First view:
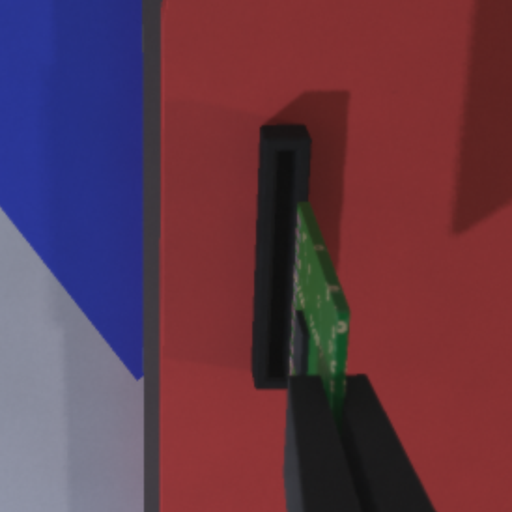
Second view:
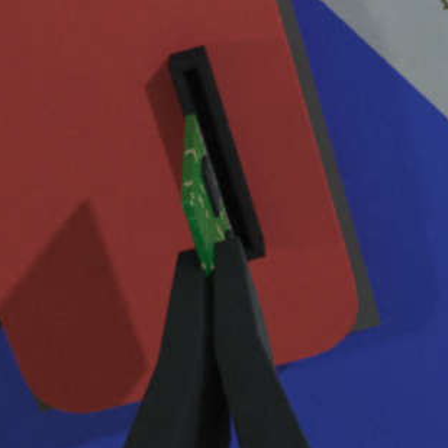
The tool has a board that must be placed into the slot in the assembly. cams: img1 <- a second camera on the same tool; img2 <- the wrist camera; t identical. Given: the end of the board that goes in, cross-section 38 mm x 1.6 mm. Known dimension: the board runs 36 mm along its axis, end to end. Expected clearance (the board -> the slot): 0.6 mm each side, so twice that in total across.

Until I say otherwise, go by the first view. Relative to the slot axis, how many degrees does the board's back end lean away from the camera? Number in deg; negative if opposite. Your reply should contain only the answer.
0
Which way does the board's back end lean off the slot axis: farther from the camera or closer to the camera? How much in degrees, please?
0°
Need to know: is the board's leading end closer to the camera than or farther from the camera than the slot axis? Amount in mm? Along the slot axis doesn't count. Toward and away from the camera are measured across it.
Closer, 0.5 mm
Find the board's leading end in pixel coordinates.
x=296, y=324
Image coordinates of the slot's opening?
x=282, y=270
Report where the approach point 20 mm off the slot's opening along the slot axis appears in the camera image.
x=297, y=324
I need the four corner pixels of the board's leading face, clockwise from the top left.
x=297, y=201, x=309, y=201, x=296, y=437, x=285, y=437
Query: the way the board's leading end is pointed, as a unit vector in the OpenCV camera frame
[0.02, -0.44, 0.90]
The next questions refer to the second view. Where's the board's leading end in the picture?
x=221, y=211
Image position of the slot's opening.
x=218, y=164
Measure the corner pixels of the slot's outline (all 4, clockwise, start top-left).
x=181, y=73, x=196, y=69, x=252, y=250, x=238, y=254
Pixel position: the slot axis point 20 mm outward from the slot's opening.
x=218, y=207
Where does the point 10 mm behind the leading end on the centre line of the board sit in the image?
x=221, y=236
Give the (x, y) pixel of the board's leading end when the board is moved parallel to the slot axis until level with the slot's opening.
x=220, y=166
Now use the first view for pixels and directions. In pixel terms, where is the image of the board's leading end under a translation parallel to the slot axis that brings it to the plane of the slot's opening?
x=280, y=267
